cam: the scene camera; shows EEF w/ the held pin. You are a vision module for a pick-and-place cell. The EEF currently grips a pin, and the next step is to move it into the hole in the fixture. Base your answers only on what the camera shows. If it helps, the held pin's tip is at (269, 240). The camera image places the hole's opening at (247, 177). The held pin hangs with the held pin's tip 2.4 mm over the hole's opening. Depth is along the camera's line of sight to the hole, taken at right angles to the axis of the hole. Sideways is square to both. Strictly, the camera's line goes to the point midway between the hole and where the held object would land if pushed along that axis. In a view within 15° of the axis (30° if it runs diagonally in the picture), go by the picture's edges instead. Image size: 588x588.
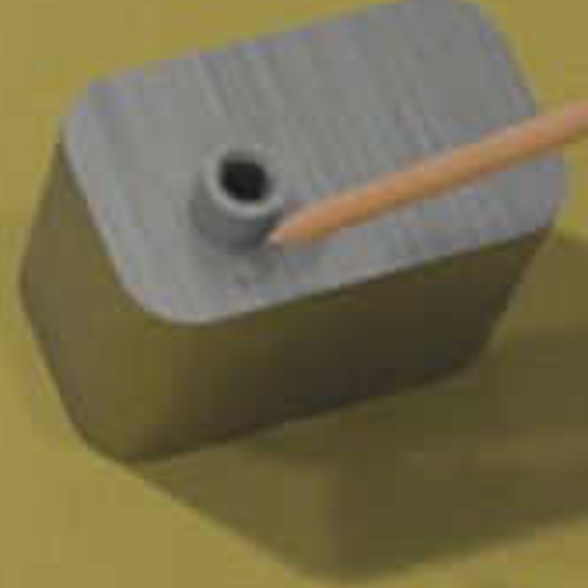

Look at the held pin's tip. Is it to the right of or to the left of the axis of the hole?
right
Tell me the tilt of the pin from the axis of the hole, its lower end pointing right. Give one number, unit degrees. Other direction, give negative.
-30.9
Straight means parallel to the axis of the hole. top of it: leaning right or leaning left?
right
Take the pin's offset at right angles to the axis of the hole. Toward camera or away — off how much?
7.4 mm toward the camera.
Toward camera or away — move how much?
7.4 mm away from the camera.
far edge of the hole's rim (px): (254, 158)
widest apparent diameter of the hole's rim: 48 px
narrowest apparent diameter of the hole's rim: 41 px
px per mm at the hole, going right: 9.8
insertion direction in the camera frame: [-0.04, 0.49, 0.87]
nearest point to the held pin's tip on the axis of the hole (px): (251, 166)
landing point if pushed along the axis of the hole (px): (265, 251)
